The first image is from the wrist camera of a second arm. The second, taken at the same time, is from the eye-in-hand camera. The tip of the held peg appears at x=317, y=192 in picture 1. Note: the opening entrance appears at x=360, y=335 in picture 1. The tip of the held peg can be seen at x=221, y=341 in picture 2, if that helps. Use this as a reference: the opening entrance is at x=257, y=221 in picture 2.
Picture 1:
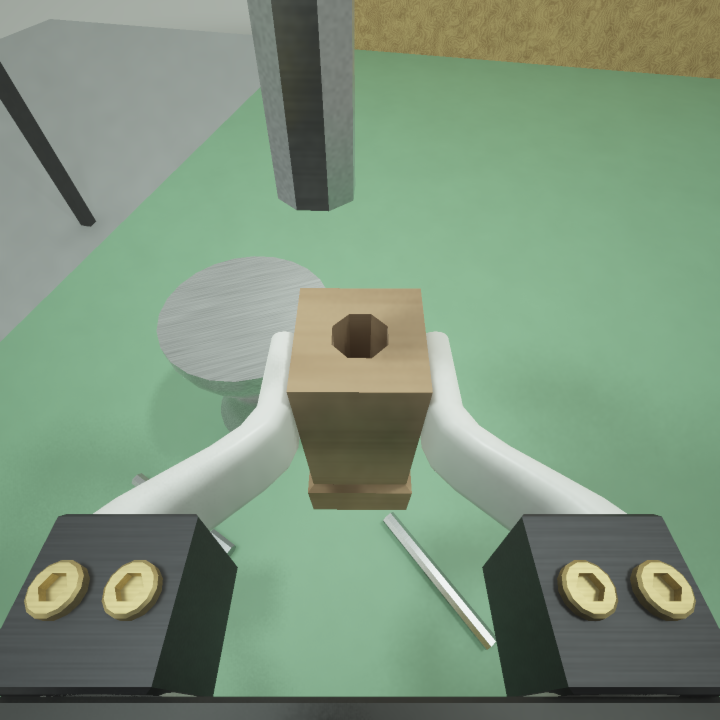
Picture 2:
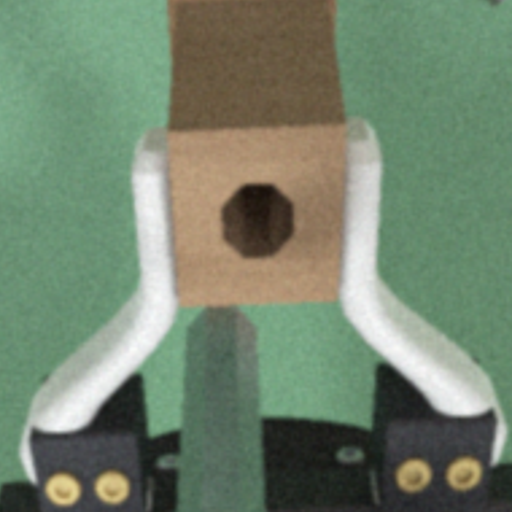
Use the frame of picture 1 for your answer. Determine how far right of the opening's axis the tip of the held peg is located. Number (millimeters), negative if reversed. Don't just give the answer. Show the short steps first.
Tip at x=317, y=192, opening at x=360, y=335
Gap along the axis ≈ 26.9 mm
Pushed straight in, it lands at x=331, y=339
Its miss has a component of 28.6 px left
Scale that way ≈ 5.9 px/mm
Offset = 28.6 / 5.9 = 4.8 mm
So: -4.8

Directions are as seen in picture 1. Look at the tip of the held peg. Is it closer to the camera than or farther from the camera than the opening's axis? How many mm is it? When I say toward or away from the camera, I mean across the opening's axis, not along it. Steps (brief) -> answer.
Picture 1: tip at x=317, y=192, opening at x=360, y=335
Picture 2: tip at x=221, y=341, opening at x=257, y=221
Let g be the gap along the axis, d the offset away from picture 1's camera, and s the offset to the right in picture 1
s ≈ -4.9 mm
In picture 1 it looks 16.3 mm out along the axis: 0.63 g + 0.78 d + 0.04 s = 16.3
In picture 2 it looks 12.3 mm out along the axis: 0.43 g - 0.9 d - 0.04 s = 12.3
Solving: g = 26.9 mm, d = -0.6 mm
So: Closer, 0.6 mm
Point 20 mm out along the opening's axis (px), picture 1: x=359, y=237
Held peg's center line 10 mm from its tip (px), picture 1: x=309, y=89
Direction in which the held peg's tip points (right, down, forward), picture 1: [0.00, 0.66, 0.75]
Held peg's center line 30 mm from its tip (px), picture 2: x=221, y=477
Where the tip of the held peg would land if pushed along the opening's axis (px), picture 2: x=222, y=230

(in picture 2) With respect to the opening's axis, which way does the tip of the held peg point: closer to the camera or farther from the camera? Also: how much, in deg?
Farther, 6°

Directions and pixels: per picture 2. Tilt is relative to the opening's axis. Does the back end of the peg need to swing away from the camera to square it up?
Yes

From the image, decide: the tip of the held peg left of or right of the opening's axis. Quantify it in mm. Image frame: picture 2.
Left, 4.8 mm
